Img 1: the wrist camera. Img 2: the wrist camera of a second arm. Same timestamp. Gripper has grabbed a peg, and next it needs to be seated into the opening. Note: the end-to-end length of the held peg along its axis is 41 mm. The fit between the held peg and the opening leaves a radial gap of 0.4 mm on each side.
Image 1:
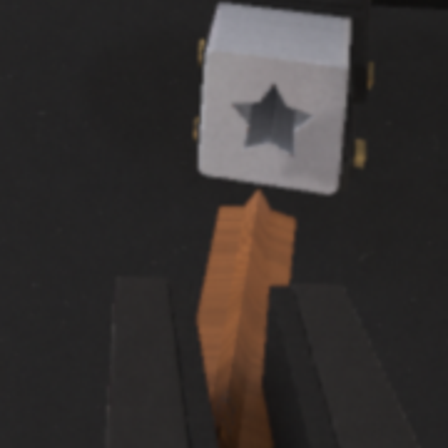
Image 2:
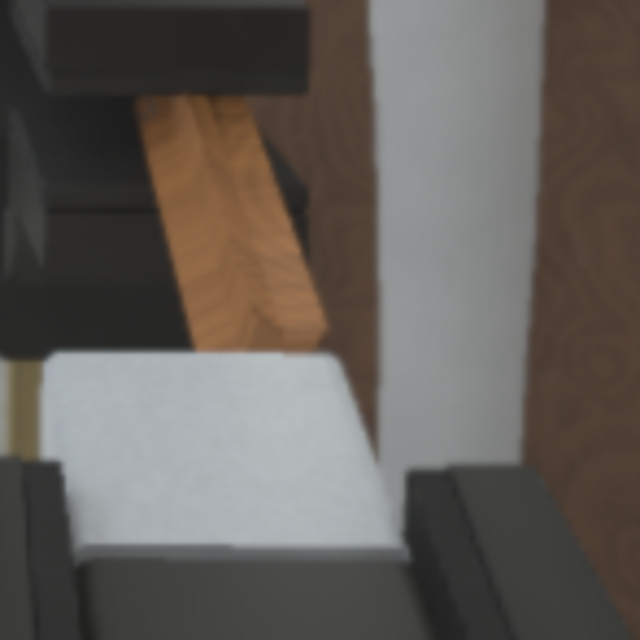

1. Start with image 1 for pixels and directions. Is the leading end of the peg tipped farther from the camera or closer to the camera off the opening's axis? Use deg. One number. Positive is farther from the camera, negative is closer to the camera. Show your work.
If it were straight, the peg would be seen about 33° from end-on
It's seen about 33° from end-on
Its tail end leans 33 - 33 = 0°
Answer: 0

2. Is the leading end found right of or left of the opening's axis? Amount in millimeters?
0.1 mm left

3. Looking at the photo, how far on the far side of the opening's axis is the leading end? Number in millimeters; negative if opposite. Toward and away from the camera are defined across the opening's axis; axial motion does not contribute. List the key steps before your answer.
Image 1: leading end at [257, 221], opening at [271, 121]
Image 2: leading end at [270, 368], opening at [186, 476]
Let g be the gap along the axis, d the offset away from image 1's camera, and s the offset to the right in image 1
s ≈ -0.1 mm
In image 1 it looks 12.1 mm out along the axis: 0.48 g + 0.88 d = 12.1
In image 2 it looks 5.8 mm out along the axis: 0.58 g - 0.15 d - 0.8 s = 5.8
Solving: g = 11.8 mm, d = 7.3 mm
Answer: 7.3
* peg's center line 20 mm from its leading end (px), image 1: [241, 323]
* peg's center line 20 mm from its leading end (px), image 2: [226, 222]
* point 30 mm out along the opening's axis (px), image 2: [133, 240]
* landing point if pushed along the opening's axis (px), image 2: [302, 471]
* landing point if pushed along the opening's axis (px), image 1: [263, 171]

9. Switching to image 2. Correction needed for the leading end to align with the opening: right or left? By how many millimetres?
7.2 mm left

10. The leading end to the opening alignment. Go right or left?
left
